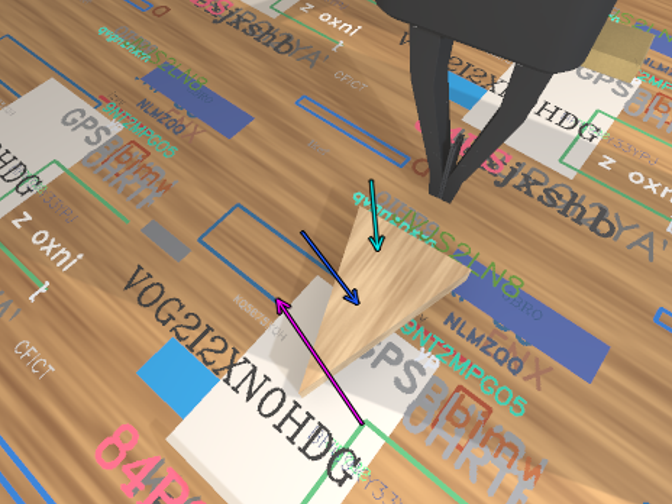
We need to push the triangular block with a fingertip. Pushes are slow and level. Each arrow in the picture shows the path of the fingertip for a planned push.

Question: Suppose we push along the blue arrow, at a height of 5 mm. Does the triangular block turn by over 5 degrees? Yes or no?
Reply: Yes
